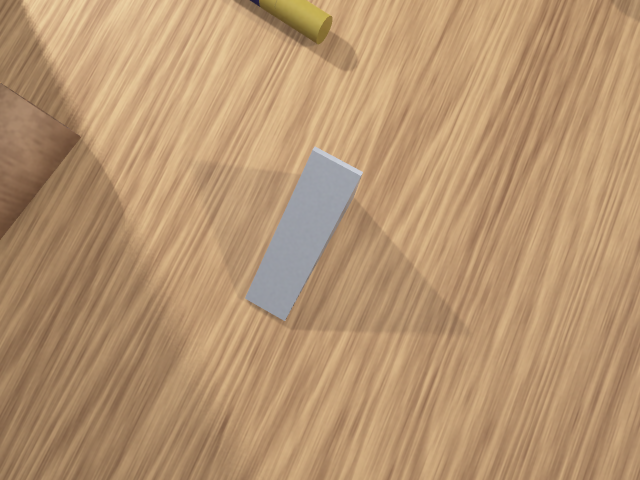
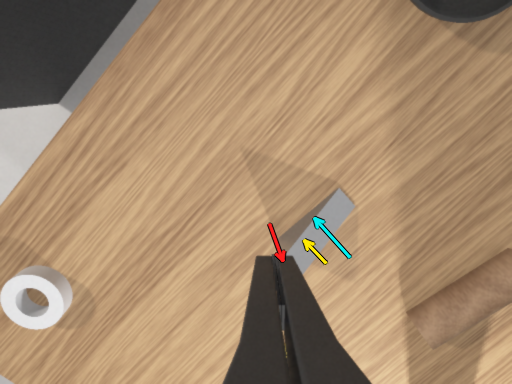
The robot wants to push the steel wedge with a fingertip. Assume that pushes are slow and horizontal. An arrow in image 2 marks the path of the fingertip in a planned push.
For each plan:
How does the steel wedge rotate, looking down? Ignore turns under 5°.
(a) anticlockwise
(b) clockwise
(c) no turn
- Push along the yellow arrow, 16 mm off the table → b
